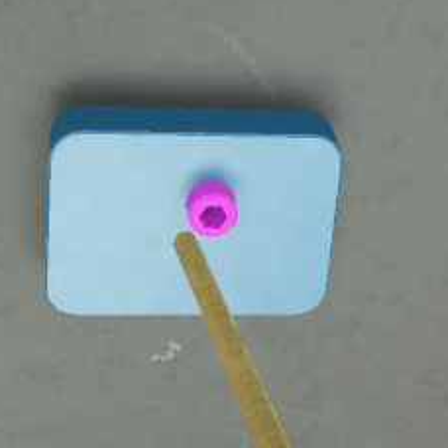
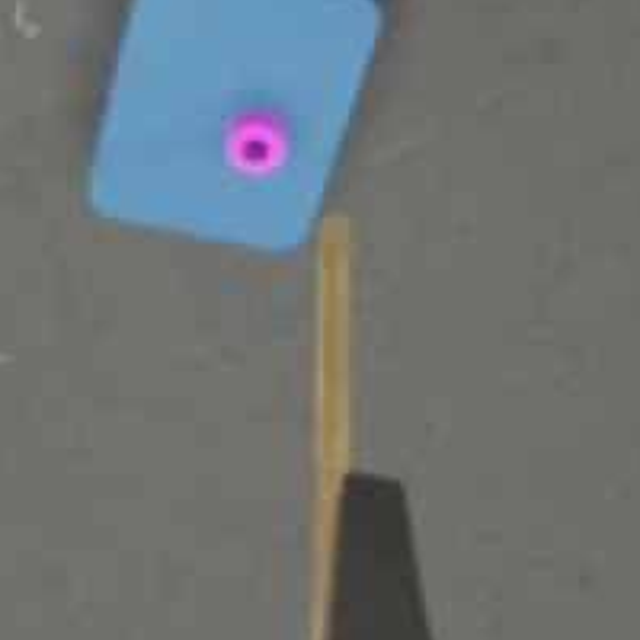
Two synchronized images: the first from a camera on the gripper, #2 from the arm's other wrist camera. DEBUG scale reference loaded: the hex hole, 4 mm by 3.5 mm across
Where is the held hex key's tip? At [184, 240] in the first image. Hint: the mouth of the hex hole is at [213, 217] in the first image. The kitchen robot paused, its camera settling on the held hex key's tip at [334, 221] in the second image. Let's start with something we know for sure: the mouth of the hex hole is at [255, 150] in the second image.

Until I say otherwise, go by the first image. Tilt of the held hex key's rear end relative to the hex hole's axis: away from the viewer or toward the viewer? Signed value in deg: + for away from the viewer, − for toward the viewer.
1
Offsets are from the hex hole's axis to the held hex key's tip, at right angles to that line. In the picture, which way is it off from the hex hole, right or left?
left
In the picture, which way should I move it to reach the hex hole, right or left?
right
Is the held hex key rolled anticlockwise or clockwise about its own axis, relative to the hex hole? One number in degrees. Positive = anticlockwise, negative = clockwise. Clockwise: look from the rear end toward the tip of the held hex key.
5
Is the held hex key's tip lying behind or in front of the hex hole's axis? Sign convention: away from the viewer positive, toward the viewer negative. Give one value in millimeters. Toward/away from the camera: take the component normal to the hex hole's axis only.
-8.8
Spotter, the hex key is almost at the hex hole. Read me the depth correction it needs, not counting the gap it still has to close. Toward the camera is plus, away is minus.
-8.8 mm
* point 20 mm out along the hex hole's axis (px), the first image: [227, 303]
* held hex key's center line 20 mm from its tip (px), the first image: [226, 338]
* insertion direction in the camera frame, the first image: [-0.12, -0.37, 0.92]
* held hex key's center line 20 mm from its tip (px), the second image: [333, 370]
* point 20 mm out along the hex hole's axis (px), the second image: [253, 257]
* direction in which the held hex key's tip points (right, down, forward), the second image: [0.01, -0.65, 0.76]
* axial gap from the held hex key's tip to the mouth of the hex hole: 18.3 mm
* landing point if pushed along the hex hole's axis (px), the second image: [330, 126]
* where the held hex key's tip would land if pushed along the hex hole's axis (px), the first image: [174, 166]
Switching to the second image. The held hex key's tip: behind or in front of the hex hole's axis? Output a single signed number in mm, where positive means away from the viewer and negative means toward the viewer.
-3.4
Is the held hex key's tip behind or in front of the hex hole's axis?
in front
